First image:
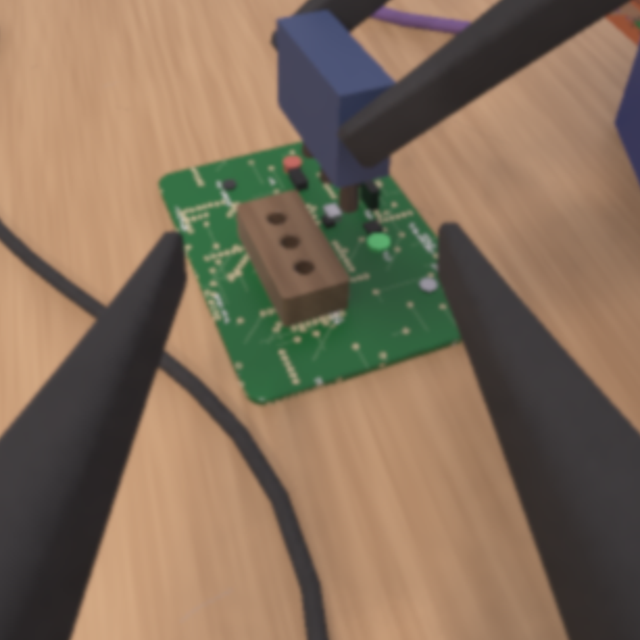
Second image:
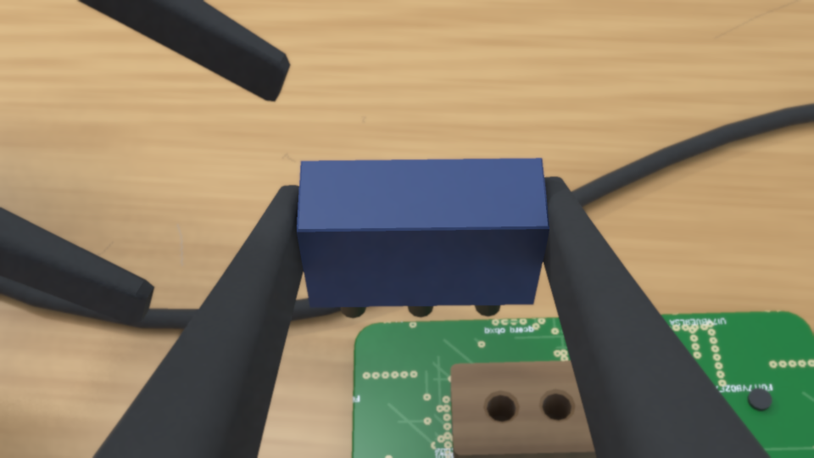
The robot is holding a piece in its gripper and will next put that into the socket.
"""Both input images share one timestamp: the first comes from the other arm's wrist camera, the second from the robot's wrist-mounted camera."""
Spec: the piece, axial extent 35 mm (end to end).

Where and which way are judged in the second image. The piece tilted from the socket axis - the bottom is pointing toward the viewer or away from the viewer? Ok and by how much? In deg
away, 1°
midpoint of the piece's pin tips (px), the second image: (420, 305)
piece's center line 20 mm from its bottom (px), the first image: (331, 108)

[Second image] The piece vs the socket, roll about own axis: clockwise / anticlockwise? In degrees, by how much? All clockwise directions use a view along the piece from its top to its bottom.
0°
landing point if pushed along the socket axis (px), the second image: (426, 410)

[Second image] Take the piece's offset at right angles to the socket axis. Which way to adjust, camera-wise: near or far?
Far.

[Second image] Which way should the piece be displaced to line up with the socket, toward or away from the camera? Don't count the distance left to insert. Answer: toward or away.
away
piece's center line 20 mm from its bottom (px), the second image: (421, 246)
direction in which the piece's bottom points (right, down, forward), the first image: [0.00, 0.74, 0.68]
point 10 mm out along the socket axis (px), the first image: (289, 216)
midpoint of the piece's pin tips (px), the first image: (329, 179)
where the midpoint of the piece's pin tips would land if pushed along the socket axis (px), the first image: (326, 302)
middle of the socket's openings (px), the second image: (557, 405)

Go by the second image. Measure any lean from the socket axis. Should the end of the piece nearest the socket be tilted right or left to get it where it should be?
right

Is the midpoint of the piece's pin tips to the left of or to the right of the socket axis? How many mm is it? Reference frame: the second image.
left, 28 mm

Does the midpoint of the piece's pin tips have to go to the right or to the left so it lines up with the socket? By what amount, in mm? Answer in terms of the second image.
right, 28 mm
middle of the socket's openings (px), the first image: (290, 240)
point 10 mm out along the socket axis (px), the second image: (561, 385)

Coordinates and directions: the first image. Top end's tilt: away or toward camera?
away

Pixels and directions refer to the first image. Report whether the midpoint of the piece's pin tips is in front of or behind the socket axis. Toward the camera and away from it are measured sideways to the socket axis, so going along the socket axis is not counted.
in front
